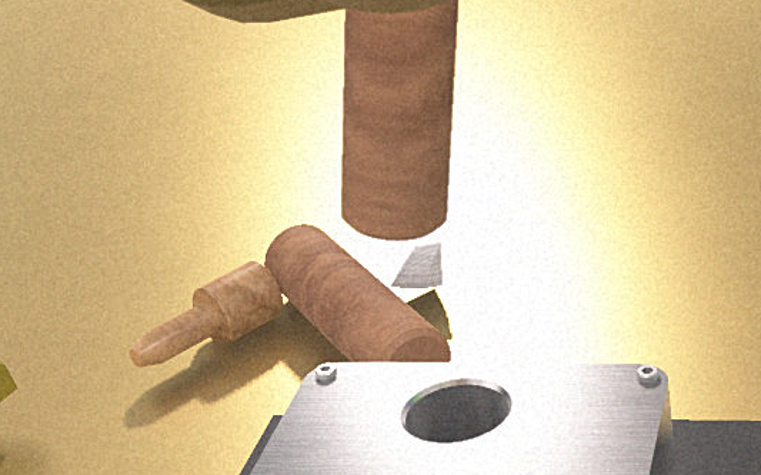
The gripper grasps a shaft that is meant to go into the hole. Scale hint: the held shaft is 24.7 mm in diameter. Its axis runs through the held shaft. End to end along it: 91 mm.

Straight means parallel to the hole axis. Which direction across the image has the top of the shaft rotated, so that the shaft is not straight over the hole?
Right
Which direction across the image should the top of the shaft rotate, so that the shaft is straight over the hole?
Left
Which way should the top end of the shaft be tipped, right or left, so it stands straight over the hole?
It should be tipped left.
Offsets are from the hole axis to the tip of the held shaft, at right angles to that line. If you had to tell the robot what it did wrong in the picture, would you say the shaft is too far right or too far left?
I'd say it's too far left.
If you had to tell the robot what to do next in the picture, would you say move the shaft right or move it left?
I'd say move it right.
